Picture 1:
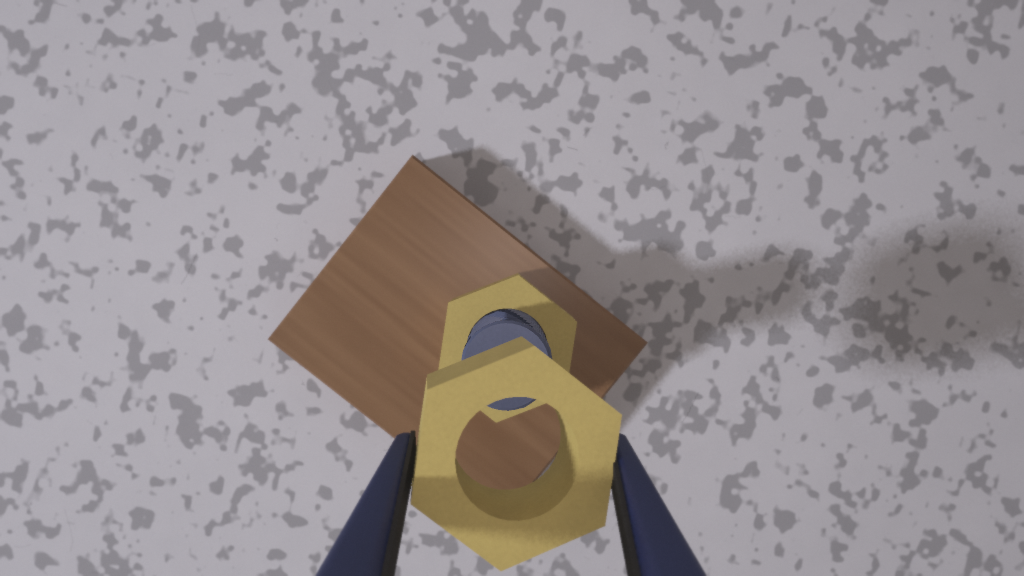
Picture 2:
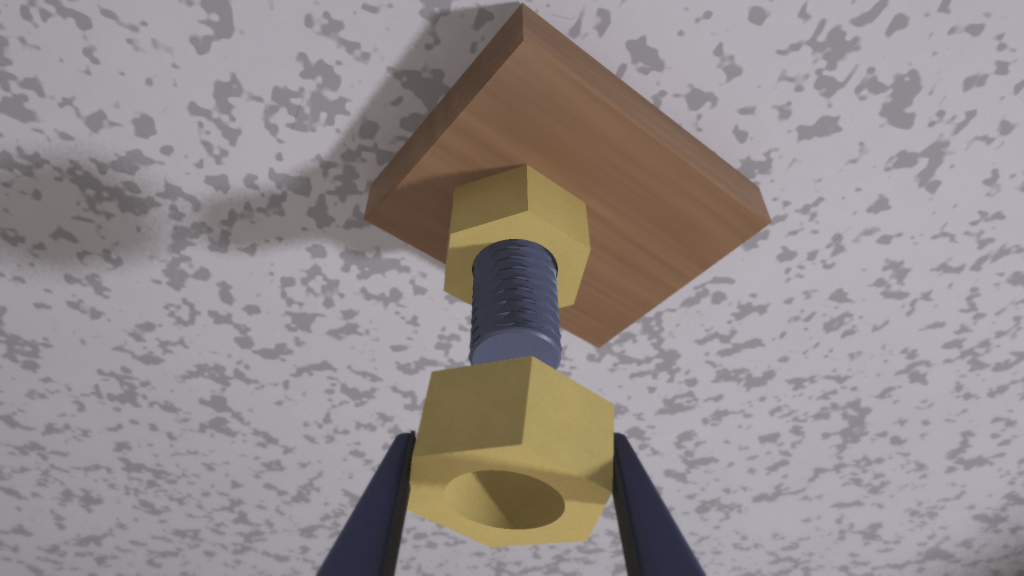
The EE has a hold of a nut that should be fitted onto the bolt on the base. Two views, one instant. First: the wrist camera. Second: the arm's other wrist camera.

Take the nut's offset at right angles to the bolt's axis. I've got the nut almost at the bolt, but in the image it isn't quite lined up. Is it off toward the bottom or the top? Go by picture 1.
bottom

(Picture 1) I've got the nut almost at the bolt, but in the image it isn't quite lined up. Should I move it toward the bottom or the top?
top

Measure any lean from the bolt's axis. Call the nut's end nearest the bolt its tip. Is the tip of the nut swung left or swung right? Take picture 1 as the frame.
It's swung left.

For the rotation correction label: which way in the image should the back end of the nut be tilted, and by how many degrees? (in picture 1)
Left, 6.4°

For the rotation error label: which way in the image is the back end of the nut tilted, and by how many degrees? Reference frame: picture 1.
Right, 6.4°
